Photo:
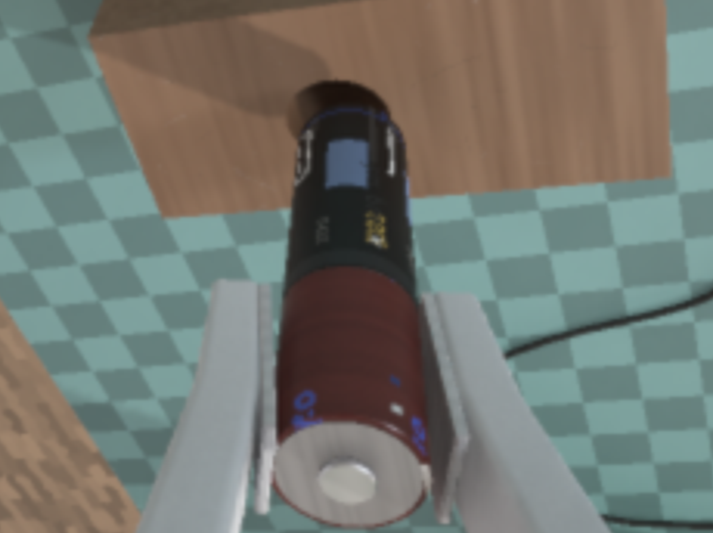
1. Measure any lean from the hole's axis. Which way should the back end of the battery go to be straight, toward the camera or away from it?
Away from the camera, by 8°.
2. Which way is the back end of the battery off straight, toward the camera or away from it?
Toward the camera, by 8°.
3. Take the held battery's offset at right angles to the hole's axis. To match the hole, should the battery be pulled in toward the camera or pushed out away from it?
Pushed out
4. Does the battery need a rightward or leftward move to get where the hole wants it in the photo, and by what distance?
Leftward, 2.8 mm
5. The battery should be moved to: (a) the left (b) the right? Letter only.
a
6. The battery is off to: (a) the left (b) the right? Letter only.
b
